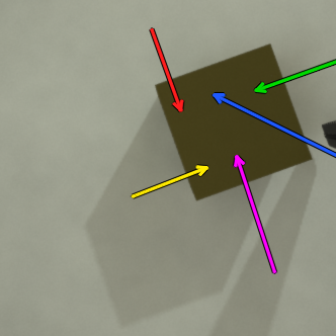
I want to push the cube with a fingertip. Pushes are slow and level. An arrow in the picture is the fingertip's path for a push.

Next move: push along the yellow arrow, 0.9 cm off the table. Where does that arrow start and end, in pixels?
From [133, 196] to [206, 167]

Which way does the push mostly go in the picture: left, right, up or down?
right

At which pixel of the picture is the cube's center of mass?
[225, 123]

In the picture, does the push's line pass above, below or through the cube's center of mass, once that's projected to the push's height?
Below it

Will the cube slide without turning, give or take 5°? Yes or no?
No
